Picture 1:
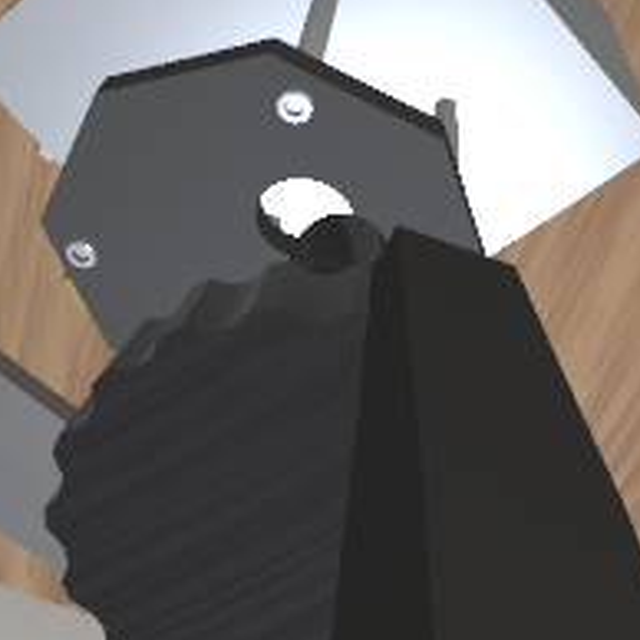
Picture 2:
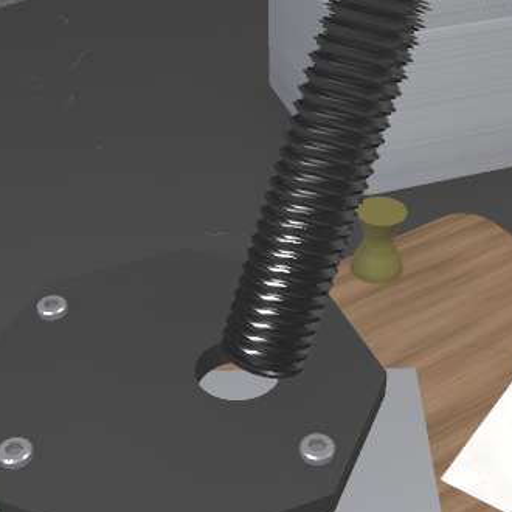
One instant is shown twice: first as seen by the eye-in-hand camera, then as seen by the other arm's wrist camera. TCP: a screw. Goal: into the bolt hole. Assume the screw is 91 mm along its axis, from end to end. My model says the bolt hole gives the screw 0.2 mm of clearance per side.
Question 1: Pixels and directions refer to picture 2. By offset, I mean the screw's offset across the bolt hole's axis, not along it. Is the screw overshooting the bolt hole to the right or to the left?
right
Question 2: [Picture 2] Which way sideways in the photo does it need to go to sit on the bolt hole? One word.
left
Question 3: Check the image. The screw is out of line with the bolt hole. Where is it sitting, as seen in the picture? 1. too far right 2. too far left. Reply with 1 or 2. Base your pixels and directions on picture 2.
1
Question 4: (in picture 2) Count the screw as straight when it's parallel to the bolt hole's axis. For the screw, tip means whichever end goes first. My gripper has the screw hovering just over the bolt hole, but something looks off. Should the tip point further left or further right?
Further right.
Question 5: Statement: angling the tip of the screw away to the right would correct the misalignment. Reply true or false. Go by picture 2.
true
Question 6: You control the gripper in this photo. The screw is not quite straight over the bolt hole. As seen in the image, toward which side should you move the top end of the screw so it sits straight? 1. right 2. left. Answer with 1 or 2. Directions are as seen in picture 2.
2
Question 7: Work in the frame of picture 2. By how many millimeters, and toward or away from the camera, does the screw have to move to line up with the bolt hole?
5.7 mm away from the camera.
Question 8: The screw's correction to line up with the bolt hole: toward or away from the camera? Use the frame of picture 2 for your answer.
Away
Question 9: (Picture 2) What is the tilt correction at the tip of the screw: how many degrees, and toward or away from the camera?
16° away from the camera
